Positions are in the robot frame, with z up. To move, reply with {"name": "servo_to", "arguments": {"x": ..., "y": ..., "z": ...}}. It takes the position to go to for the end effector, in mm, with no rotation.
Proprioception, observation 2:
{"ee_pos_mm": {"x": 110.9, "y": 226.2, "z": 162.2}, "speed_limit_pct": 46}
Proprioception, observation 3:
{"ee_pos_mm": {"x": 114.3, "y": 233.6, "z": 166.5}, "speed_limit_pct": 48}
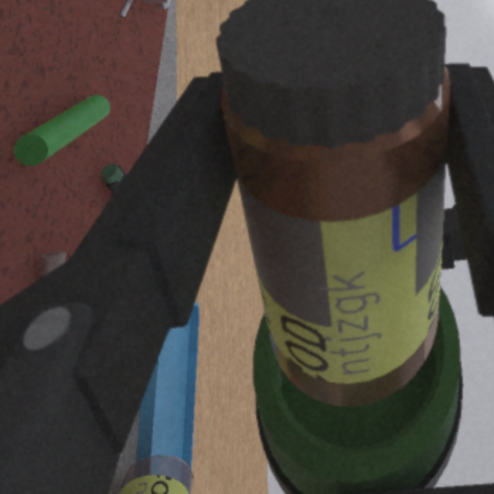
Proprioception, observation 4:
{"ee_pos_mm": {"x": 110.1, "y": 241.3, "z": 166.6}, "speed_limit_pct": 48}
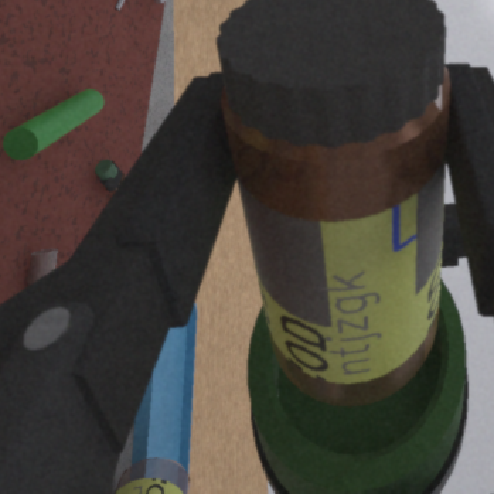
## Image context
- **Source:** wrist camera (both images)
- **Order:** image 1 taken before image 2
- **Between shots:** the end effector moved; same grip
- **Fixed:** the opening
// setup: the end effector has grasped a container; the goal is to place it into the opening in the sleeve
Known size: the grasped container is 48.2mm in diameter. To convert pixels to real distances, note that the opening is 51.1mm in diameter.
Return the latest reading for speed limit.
48%
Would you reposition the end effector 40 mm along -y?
{"name": "servo_to", "arguments": {"x": 110.1, "y": 201.3, "z": 166.6}}
